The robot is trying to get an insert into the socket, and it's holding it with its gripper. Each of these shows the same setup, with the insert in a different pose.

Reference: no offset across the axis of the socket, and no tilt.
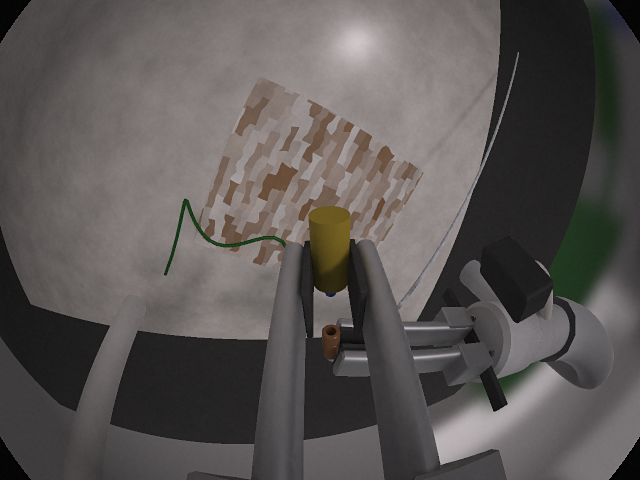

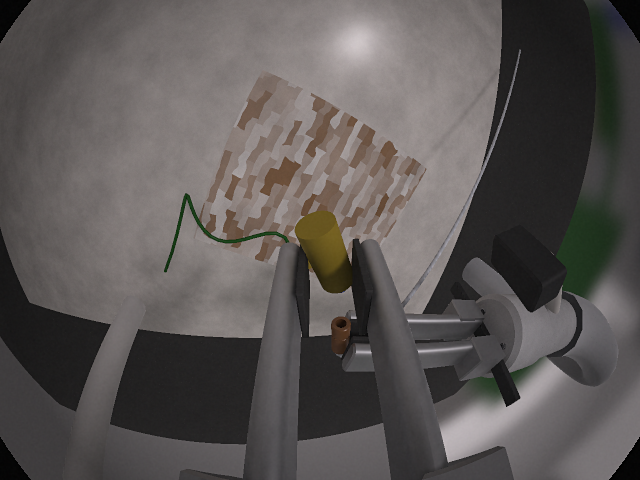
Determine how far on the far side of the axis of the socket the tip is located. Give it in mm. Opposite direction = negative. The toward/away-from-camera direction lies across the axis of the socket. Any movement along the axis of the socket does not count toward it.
4
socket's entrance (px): (341, 323)
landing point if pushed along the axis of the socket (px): (340, 317)
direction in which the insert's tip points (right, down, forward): [0.30, 0.71, 0.64]

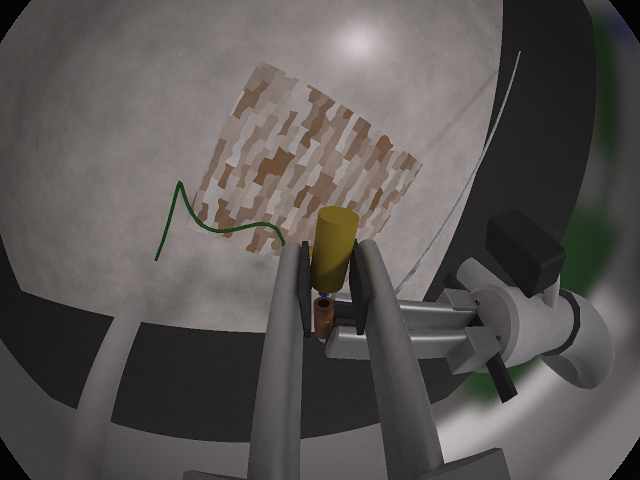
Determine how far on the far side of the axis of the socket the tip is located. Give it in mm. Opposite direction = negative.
-1
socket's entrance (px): (323, 303)
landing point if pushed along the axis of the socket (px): (323, 305)
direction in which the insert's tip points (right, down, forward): [-0.13, 0.84, 0.52]

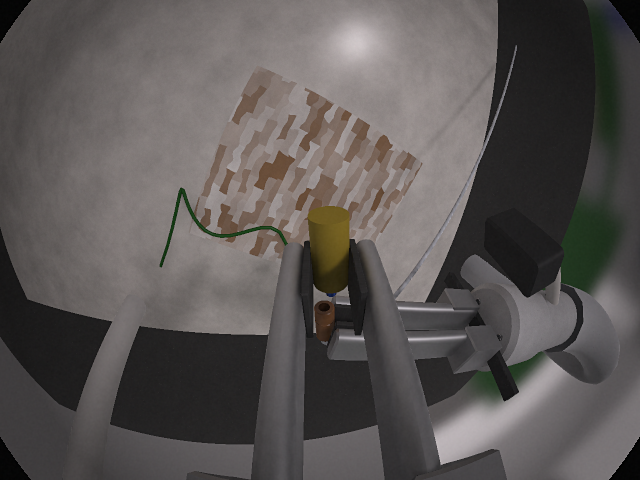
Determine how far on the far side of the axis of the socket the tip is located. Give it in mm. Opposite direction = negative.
-2
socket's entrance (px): (324, 307)
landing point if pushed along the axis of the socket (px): (331, 309)
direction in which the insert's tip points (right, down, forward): [0.05, 0.85, 0.53]

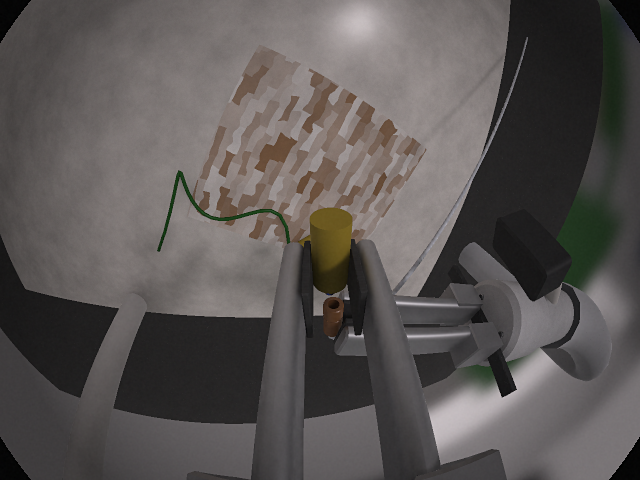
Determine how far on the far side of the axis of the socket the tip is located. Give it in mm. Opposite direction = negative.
1
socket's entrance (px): (333, 304)
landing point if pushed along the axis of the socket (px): (329, 303)
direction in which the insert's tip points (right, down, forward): [0.02, 0.80, 0.61]

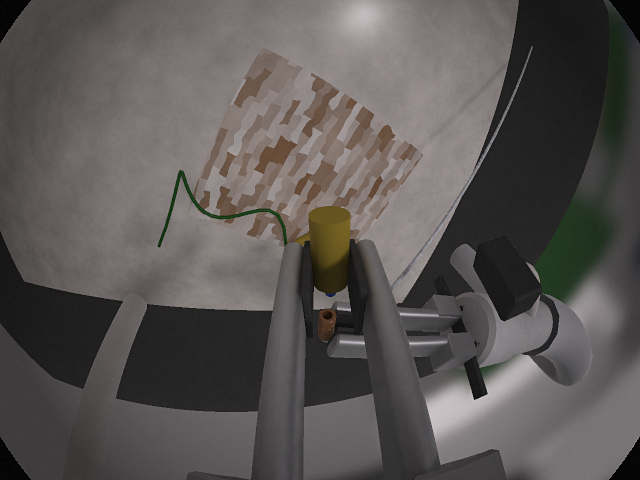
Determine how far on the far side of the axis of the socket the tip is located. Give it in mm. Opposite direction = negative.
-6
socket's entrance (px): (327, 315)
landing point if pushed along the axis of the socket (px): (327, 324)
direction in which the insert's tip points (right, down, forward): [0.04, 0.85, 0.53]

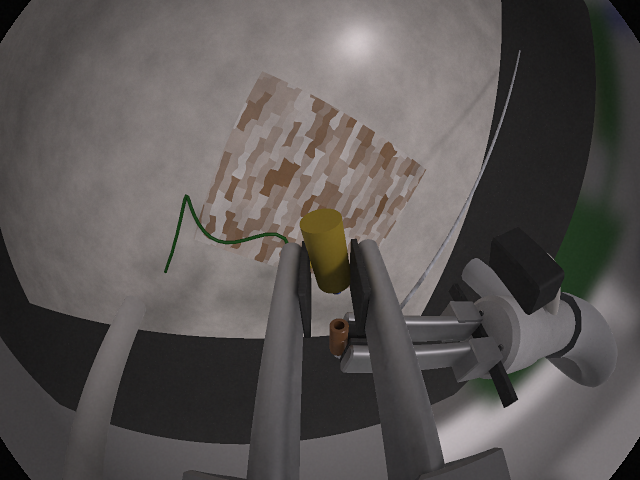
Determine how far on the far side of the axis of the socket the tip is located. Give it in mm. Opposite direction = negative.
3
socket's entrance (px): (339, 325)
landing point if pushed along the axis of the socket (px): (336, 321)
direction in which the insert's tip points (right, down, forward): [0.19, 0.77, 0.61]

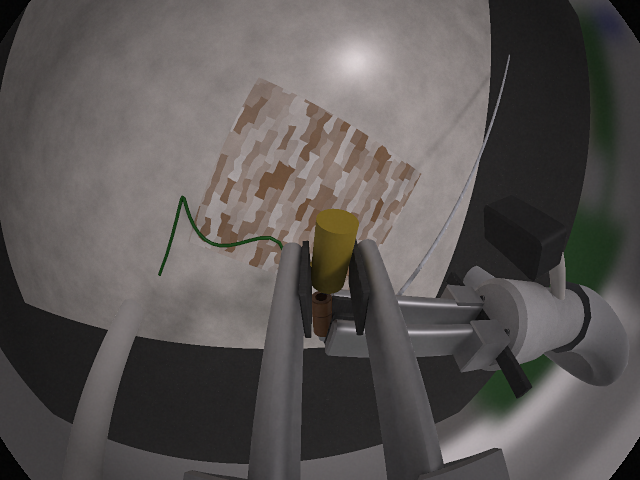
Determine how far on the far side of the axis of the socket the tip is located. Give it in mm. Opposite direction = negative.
0
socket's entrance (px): (321, 296)
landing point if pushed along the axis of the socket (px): (325, 296)
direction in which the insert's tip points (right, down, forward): [-0.09, 0.77, 0.64]
